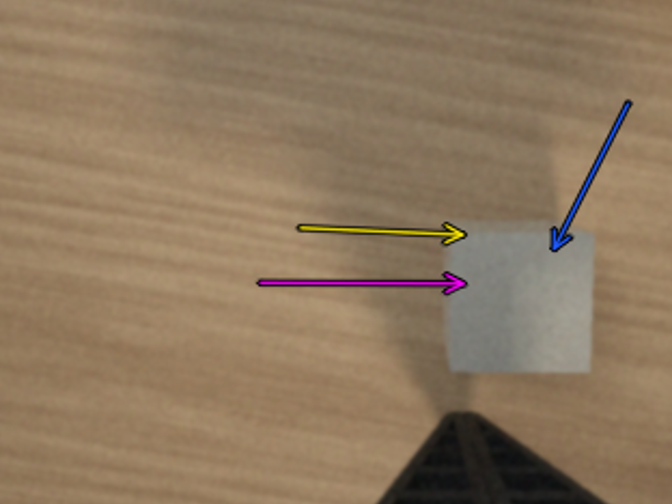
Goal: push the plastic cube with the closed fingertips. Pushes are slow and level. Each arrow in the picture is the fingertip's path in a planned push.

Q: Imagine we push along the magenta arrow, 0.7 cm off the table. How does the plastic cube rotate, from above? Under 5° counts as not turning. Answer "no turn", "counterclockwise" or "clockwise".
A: no turn
